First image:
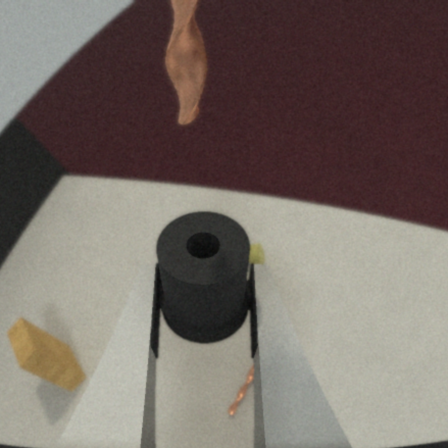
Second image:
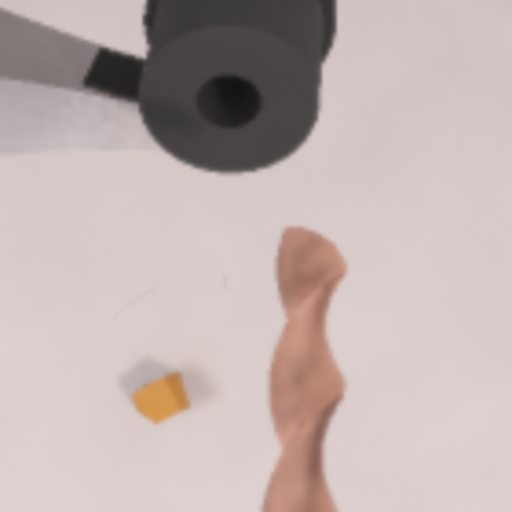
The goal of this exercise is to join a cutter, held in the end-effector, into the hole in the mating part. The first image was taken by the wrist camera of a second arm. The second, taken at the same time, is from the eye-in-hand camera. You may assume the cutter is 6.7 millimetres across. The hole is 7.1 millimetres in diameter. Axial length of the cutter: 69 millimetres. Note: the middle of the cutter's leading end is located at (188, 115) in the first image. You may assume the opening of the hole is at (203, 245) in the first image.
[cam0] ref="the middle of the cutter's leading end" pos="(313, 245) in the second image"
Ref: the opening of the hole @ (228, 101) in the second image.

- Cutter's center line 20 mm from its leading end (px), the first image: (183, 9)
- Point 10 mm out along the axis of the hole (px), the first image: (202, 211)
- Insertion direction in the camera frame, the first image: [0.00, 0.50, 0.86]
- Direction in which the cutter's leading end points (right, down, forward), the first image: [0.00, 0.50, 0.86]
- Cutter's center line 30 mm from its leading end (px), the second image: (304, 465)
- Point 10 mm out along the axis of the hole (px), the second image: (222, 150)
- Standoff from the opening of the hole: 26 mm
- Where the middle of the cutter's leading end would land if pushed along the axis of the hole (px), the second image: (318, 108)
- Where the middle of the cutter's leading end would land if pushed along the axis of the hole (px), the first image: (193, 212)
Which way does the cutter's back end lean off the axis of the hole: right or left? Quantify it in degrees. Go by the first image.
0°
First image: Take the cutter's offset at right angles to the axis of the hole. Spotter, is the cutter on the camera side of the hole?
No
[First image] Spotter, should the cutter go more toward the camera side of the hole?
Yes
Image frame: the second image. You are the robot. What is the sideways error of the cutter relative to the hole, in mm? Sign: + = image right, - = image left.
+10 mm
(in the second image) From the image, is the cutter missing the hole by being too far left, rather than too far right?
No
